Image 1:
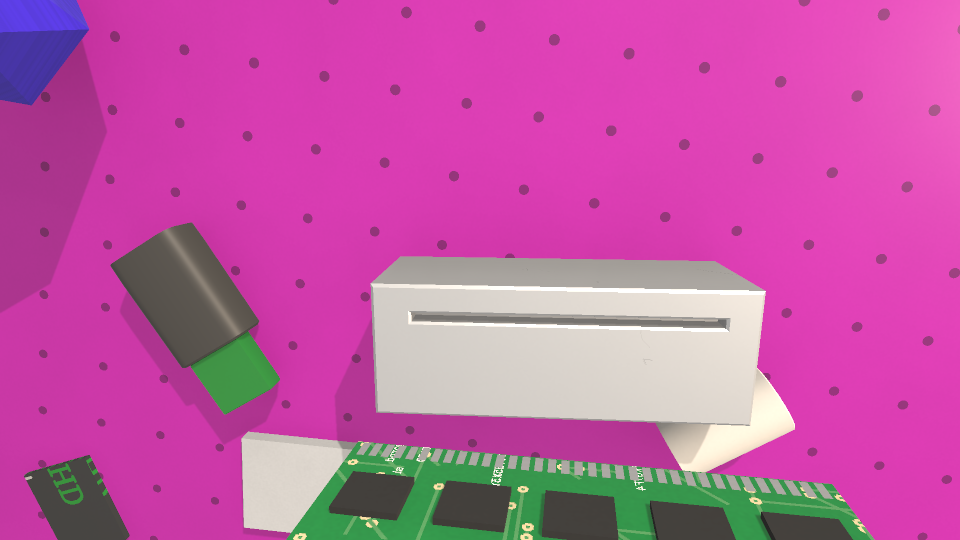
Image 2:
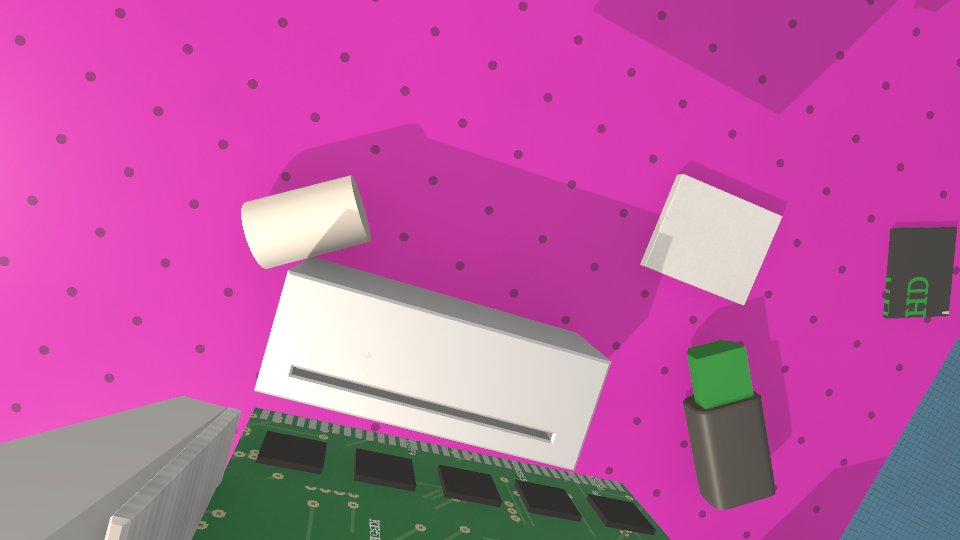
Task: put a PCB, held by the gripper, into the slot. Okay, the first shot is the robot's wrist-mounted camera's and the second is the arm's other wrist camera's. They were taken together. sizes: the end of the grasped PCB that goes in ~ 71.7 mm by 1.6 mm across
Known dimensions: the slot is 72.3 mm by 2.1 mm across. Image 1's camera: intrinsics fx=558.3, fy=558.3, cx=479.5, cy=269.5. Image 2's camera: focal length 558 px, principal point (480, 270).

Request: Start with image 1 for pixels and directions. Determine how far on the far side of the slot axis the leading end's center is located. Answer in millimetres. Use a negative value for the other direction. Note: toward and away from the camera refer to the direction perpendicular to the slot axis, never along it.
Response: 8

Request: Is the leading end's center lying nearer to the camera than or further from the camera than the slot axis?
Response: Further

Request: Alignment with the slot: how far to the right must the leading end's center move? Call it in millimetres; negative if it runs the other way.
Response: 3

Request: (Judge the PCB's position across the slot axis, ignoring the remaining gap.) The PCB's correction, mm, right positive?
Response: 3 mm

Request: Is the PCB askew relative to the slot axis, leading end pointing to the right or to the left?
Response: Right

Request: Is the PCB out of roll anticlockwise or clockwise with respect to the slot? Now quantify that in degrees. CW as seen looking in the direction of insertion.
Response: 0.0°
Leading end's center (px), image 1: (579, 465)
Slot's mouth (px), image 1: (565, 321)
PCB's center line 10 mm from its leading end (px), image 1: (579, 505)
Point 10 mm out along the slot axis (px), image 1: (569, 335)
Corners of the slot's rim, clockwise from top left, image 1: (414, 313), (723, 320), (722, 329), (414, 322)
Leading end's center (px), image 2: (452, 451)
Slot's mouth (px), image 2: (426, 405)
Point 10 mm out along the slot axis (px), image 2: (427, 420)
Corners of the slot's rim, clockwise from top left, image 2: (296, 368), (550, 433), (548, 440), (294, 375)
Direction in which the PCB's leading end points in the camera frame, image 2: [-0.20, -0.15, 0.97]
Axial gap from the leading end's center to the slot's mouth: 45 mm
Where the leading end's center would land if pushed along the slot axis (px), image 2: (440, 375)
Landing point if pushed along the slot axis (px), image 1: (559, 357)

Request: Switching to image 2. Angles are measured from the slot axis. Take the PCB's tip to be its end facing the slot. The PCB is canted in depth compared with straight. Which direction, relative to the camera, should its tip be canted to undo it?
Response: Away from the camera

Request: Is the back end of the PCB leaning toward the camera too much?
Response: No
